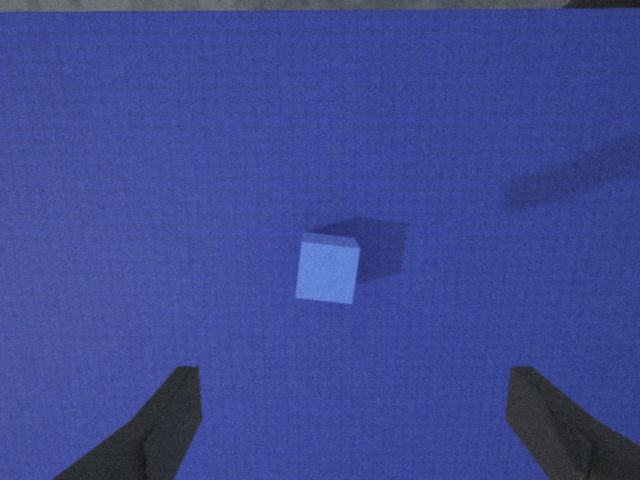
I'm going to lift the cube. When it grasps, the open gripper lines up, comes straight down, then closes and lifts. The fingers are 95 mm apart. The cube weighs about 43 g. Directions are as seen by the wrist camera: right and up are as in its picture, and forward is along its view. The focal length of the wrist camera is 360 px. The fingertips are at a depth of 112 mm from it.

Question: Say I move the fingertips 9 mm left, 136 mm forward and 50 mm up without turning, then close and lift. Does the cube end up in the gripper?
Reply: Yes
